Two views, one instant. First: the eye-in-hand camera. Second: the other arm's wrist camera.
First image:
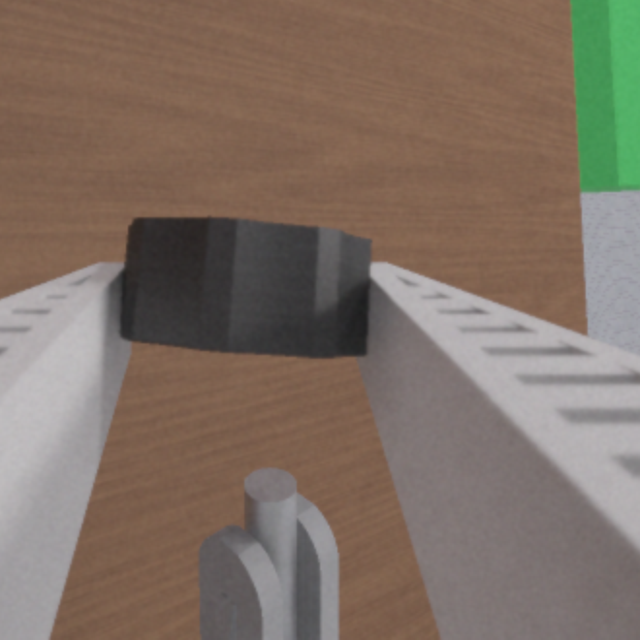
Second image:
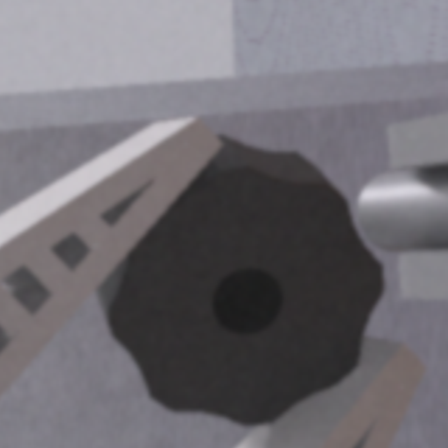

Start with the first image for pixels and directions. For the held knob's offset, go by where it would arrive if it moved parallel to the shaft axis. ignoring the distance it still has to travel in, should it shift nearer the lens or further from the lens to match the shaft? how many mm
further from the lens, 8.2 mm
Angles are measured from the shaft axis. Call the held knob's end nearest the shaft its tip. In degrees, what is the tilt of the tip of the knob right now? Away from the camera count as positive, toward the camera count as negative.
-23.0°
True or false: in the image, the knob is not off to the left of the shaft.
False
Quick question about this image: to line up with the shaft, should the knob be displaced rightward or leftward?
It should be displaced rightward.
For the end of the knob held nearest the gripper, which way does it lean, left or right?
right
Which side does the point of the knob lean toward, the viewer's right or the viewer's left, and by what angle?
The viewer's left, 4.9°
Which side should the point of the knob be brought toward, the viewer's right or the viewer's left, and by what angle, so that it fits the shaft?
The viewer's right, 4.9°
